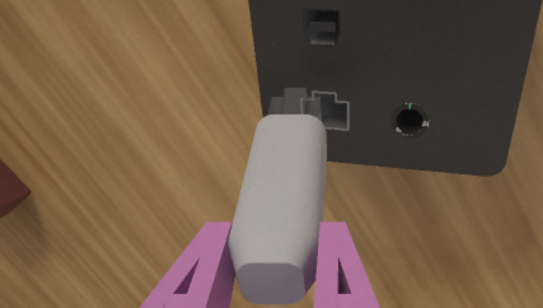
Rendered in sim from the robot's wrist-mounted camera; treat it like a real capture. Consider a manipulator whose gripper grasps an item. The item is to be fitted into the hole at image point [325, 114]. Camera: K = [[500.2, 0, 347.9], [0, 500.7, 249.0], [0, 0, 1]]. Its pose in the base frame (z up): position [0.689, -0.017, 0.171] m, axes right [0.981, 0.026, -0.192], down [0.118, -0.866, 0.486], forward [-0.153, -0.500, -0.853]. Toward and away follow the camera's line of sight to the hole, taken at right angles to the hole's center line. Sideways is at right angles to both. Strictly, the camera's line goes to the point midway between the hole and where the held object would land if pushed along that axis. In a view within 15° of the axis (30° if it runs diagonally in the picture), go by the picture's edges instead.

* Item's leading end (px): (297, 108)
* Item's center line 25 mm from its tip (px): (288, 169)
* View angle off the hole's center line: 28°
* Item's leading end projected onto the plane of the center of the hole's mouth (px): (311, 87)
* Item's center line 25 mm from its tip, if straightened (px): (264, 159)

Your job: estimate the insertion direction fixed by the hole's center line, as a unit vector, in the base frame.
[0.00, 0.17, -0.98]

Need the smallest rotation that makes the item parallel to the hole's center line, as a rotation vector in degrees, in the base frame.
[-4, -11, -2]

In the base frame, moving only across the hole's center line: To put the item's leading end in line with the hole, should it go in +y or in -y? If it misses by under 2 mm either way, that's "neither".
-y

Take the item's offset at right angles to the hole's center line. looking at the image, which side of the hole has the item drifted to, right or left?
left

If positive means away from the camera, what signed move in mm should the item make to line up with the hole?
+4.4 mm

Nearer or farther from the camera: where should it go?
farther

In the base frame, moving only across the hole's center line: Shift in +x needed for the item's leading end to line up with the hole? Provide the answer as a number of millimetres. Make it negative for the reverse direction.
3.5
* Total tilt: 12°
